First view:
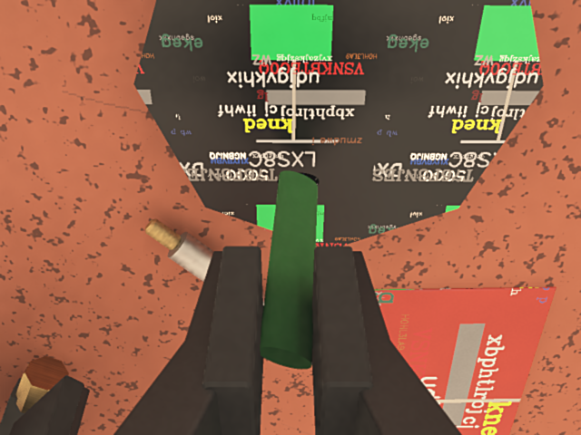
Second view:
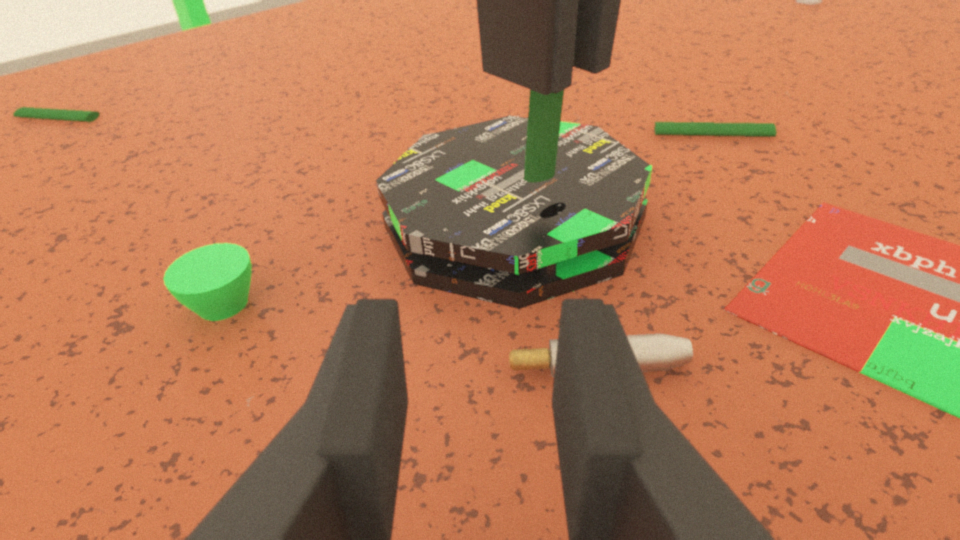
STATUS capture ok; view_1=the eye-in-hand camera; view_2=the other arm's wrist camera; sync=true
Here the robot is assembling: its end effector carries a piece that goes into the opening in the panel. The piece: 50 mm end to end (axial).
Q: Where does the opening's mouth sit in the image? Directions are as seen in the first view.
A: (298, 181)
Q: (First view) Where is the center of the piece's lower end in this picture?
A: (298, 181)
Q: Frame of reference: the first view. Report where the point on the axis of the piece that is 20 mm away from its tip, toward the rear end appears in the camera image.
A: (294, 238)
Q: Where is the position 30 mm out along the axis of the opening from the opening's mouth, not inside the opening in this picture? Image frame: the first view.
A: (300, 249)
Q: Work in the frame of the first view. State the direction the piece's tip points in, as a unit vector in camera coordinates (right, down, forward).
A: [0.06, -0.66, 0.75]
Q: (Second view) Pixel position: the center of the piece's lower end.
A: (539, 176)
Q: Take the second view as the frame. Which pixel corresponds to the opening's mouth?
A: (552, 210)
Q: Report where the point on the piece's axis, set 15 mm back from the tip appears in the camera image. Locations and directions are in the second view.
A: (543, 135)
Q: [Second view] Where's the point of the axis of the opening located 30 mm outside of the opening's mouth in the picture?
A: (554, 120)
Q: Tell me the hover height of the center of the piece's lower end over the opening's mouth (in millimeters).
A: 10.0
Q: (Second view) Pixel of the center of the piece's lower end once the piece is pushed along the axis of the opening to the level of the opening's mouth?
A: (539, 204)
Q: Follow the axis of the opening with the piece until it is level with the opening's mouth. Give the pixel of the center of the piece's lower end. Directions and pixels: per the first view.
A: (298, 162)
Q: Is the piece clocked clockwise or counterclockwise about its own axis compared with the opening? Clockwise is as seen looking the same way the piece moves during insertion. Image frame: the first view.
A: Clockwise
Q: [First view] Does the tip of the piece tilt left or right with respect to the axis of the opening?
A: Right
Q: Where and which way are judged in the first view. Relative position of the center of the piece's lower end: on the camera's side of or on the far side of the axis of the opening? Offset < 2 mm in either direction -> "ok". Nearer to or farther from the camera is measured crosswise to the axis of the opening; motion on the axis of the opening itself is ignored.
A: Camera's side
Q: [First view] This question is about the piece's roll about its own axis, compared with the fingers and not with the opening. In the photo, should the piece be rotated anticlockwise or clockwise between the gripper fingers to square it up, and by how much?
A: It should be rotated 27.0° anticlockwise between the fingers.
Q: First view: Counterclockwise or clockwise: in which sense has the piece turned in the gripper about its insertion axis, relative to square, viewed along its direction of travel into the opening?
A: Clockwise
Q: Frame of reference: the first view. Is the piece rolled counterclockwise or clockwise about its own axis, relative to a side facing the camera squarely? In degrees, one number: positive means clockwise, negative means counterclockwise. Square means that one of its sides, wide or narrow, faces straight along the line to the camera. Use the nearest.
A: 24.3
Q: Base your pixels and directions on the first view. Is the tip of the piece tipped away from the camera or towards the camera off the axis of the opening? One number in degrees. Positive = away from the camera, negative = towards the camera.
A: -8.6
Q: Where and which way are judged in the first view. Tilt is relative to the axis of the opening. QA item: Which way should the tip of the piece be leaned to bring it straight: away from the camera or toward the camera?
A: The tip should be leaned 8.6° away from the camera.
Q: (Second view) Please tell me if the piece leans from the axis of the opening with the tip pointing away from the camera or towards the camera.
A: Away
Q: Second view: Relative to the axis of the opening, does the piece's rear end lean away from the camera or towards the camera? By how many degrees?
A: 8.2 deg towards
